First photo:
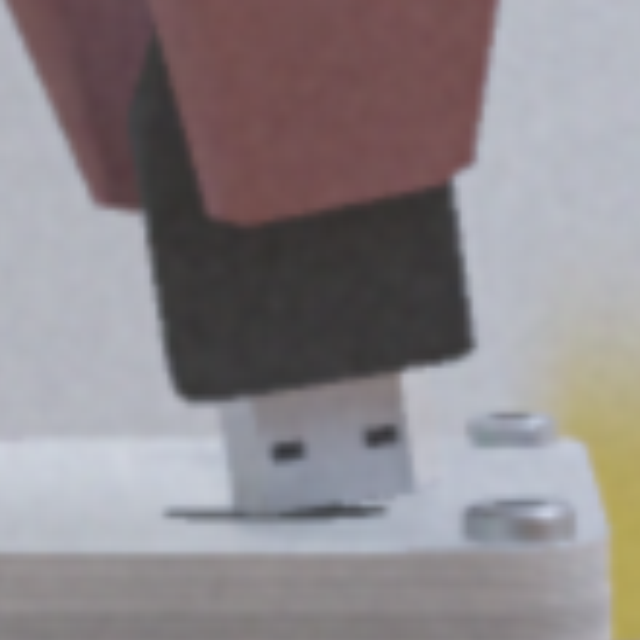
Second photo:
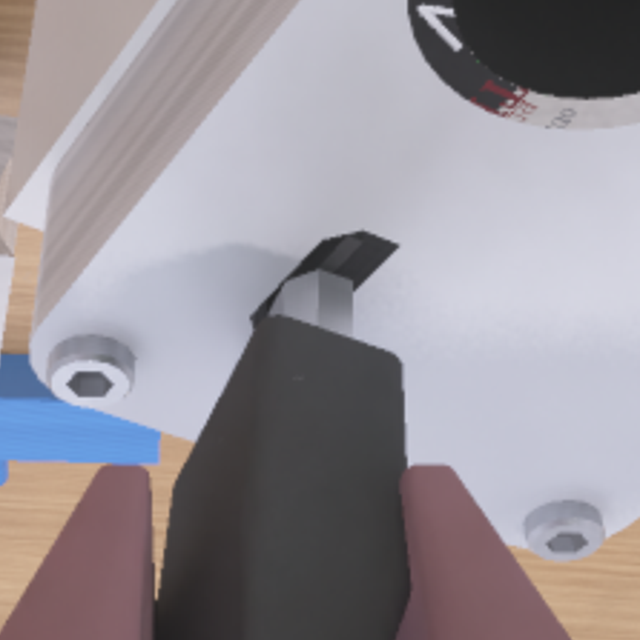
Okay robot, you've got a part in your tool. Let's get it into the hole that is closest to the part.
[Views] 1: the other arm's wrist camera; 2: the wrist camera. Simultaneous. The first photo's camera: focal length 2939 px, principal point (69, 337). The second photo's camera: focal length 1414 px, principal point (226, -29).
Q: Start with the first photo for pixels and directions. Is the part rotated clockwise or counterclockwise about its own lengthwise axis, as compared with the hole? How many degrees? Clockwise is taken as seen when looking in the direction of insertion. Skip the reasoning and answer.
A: counterclockwise, 10°

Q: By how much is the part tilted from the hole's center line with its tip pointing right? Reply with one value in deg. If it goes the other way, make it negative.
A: 7

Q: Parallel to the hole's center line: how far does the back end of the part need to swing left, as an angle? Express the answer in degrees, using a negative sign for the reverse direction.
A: -7

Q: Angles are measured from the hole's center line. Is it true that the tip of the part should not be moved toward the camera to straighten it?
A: No

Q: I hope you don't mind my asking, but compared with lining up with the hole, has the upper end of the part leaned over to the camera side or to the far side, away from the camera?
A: Camera side

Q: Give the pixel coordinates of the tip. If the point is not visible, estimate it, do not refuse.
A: (338, 496)

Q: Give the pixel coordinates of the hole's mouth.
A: (273, 513)

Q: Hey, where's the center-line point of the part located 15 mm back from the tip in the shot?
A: (307, 278)

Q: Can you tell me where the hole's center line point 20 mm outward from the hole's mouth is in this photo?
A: (266, 212)

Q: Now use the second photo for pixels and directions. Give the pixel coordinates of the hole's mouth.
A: (314, 290)

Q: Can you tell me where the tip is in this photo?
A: (289, 334)

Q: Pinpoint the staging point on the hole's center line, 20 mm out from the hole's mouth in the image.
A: (332, 542)

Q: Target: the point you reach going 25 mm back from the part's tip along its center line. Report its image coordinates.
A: (272, 625)

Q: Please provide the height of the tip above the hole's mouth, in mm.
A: 1.1 mm

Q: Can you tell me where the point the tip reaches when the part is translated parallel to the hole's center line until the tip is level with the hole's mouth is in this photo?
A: (288, 323)

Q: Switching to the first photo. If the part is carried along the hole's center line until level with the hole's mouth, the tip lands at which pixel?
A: (339, 512)
